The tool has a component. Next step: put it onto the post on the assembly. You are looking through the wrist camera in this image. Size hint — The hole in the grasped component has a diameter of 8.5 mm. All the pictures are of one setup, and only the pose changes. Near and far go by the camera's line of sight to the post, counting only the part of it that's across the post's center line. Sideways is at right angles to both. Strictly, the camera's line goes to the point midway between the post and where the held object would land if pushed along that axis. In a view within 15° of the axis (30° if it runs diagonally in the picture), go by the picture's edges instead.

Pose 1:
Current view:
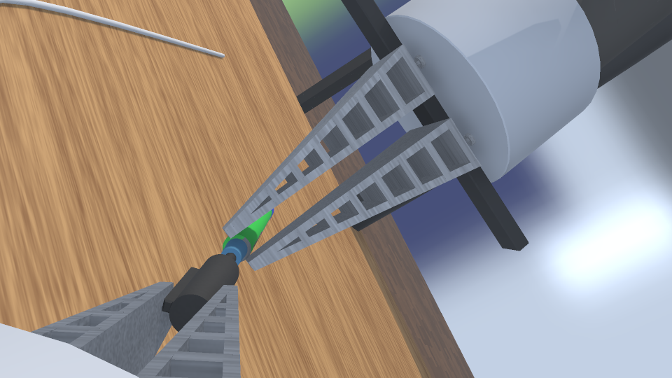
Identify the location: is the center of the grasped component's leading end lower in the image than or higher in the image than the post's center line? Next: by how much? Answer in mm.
0.0 mm
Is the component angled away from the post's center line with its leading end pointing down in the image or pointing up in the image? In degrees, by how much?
0.0°
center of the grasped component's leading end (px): (221, 271)
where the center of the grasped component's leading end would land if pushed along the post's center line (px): (225, 264)
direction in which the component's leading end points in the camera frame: [0.02, -0.18, 0.98]
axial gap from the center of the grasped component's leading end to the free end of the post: 6.1 mm

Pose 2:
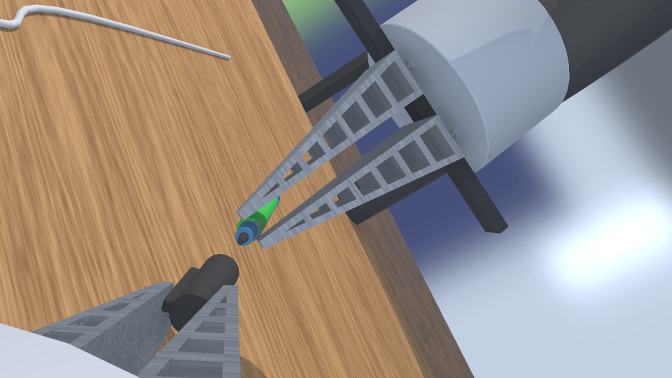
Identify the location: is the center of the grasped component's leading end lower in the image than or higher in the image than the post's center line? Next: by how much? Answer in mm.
0.0 mm
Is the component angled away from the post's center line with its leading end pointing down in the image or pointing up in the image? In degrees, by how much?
0.0°
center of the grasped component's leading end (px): (221, 271)
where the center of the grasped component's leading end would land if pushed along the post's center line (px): (240, 242)
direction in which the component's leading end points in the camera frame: [0.02, -0.18, 0.98]
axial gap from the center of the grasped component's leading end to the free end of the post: 31.9 mm

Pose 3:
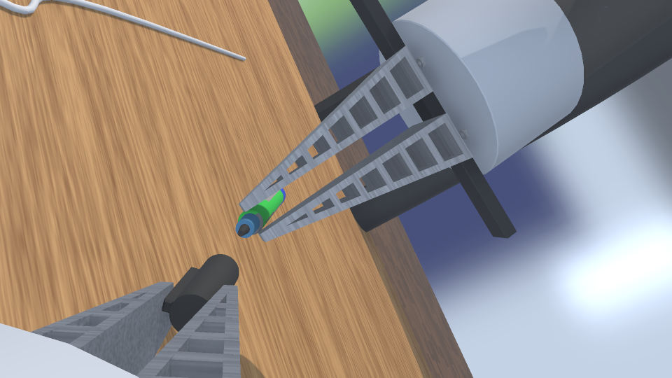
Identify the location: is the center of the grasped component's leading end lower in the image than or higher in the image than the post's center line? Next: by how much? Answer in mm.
lower, 4.7 mm
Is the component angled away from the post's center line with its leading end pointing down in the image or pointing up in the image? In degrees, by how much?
up, 1.4°
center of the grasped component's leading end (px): (221, 271)
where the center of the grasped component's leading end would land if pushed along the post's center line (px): (241, 246)
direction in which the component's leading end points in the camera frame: [0.02, -0.18, 0.98]
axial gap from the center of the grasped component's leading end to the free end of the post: 29.5 mm

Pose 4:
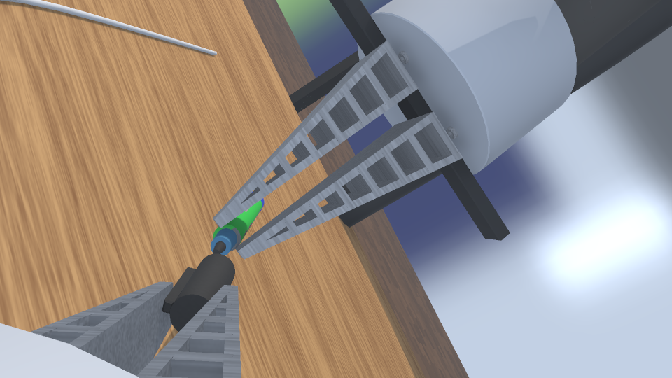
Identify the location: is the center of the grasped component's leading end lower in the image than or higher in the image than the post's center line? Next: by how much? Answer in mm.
lower, 1.7 mm
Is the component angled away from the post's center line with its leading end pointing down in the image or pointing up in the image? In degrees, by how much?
up, 0.2°
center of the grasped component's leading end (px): (217, 270)
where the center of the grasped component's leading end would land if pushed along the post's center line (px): (225, 257)
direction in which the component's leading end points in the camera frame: [-0.03, -0.19, 0.98]
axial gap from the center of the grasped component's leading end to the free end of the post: 12.9 mm

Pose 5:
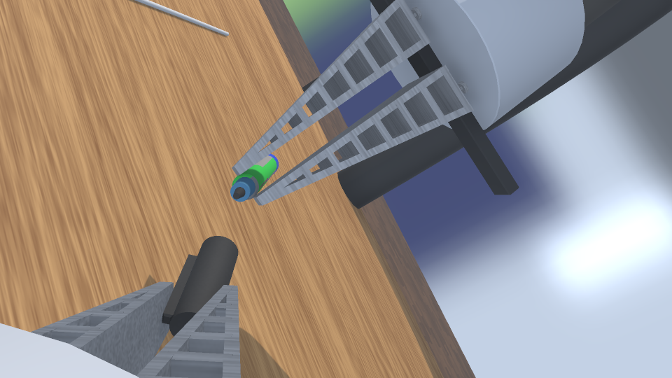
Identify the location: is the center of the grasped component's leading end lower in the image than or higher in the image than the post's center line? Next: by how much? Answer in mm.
lower, 11.9 mm
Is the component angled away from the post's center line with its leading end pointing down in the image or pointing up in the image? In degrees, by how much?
up, 19.0°
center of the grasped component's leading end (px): (219, 250)
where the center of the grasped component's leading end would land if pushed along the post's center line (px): (236, 229)
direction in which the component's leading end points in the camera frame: [0.03, -0.49, 0.87]
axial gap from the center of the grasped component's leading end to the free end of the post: 25.0 mm

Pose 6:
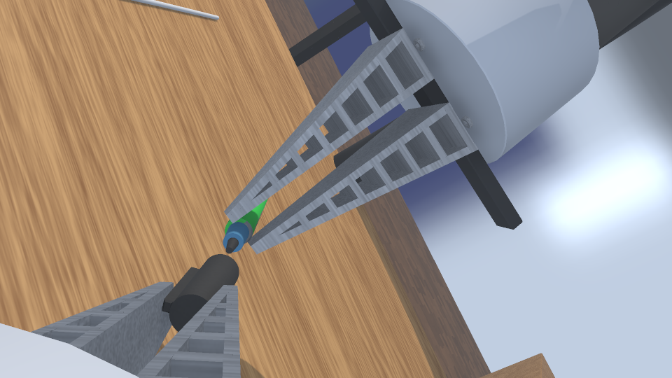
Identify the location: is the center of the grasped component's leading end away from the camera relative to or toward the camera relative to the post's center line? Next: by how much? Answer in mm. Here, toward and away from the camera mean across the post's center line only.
away, 1.7 mm
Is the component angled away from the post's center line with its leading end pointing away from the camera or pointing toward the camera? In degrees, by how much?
away, 4.5°
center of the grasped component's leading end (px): (221, 271)
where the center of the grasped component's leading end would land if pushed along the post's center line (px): (228, 255)
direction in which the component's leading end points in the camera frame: [0.02, -0.18, 0.98]
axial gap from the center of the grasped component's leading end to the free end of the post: 12.3 mm

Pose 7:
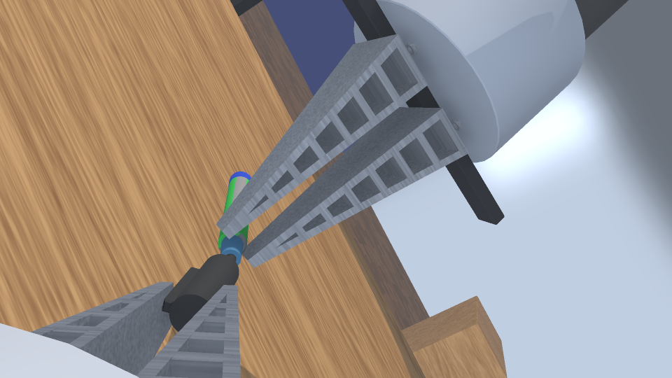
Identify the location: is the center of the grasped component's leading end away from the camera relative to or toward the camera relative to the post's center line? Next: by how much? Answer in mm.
toward, 2.6 mm
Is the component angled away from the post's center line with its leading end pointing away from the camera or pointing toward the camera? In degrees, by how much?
away, 9.1°
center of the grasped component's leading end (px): (221, 271)
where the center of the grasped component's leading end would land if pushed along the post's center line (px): (222, 261)
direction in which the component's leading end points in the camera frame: [0.02, -0.18, 0.98]
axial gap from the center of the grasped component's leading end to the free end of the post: 6.4 mm

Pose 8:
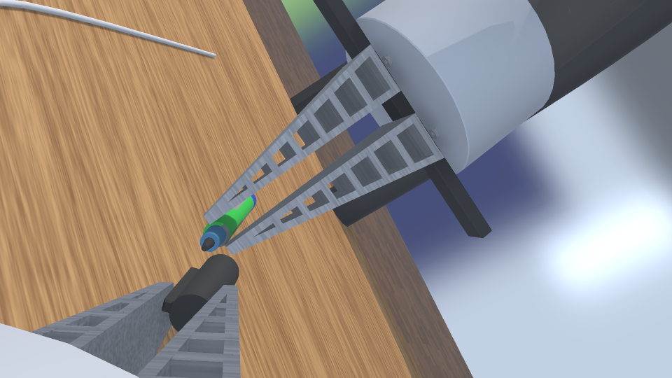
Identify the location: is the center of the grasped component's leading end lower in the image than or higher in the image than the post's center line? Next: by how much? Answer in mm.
lower, 1.1 mm
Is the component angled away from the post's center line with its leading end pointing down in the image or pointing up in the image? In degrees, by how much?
0.0°
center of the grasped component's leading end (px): (221, 271)
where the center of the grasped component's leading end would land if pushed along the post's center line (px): (234, 251)
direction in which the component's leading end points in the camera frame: [0.02, -0.18, 0.98]
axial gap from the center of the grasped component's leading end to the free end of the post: 20.7 mm
